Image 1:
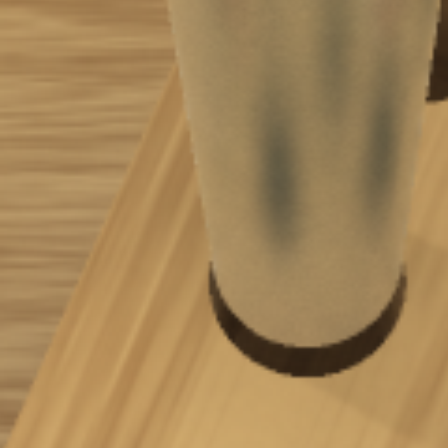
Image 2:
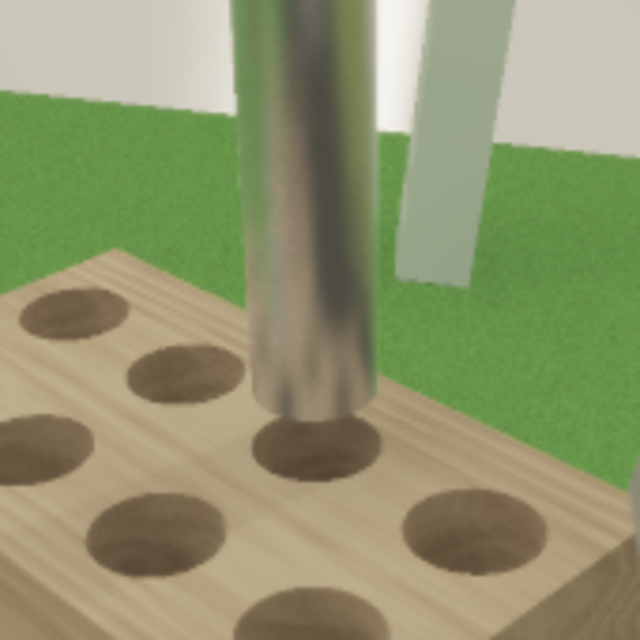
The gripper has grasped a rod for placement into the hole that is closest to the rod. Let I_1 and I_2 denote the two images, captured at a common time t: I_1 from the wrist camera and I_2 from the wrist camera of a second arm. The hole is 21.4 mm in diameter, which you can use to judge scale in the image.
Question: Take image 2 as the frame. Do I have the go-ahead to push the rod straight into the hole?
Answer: Yes. It's lined up and straight, so guide it straight in.
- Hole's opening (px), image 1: (307, 281)
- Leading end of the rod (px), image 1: (307, 254)
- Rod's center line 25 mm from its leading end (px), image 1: (306, 181)
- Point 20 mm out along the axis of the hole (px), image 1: (307, 229)
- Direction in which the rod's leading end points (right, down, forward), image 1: [0.02, 0.21, 0.98]
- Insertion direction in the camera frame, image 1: [0.02, 0.21, 0.98]
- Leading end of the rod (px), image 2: (315, 387)
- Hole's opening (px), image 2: (316, 444)
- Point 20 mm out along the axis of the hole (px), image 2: (313, 335)
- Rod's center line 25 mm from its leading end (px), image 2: (310, 240)
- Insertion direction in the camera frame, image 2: [0.05, 0.80, 0.59]
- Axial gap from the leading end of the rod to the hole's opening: 10.6 mm
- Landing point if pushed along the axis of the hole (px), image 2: (316, 444)
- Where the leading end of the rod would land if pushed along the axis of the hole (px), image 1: (307, 281)
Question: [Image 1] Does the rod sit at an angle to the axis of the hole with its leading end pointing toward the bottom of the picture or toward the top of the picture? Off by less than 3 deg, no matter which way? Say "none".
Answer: none
